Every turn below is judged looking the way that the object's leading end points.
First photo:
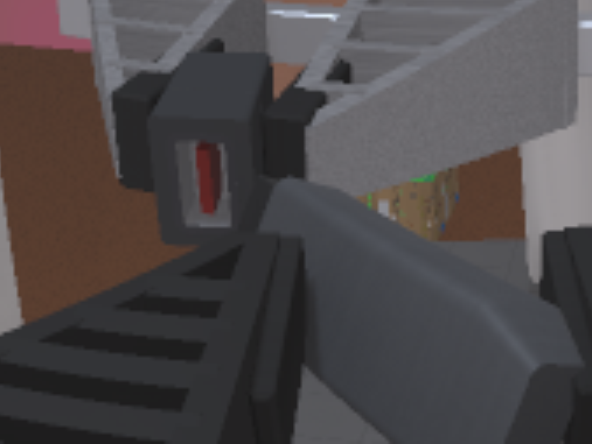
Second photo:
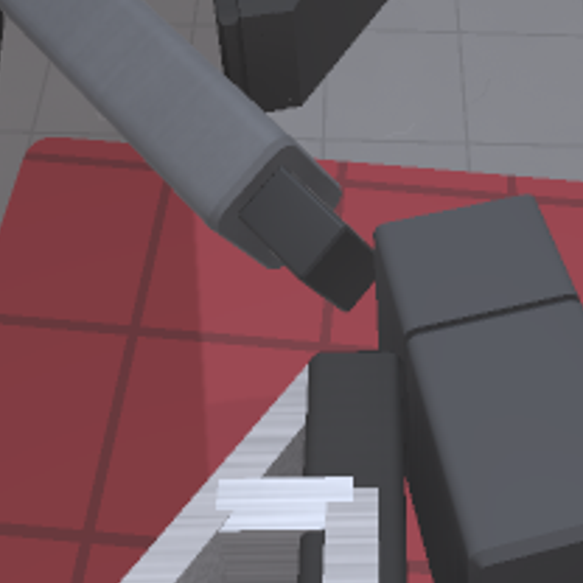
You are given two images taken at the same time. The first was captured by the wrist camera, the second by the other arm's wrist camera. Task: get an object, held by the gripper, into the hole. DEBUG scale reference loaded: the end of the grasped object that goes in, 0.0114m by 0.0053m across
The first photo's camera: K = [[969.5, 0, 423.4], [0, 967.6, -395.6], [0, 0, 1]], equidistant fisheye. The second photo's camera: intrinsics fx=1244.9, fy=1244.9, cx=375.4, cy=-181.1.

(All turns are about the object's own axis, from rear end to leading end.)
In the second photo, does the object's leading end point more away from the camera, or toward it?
toward

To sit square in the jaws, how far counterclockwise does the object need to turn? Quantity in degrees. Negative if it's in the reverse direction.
24

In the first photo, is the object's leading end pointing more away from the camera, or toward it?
away
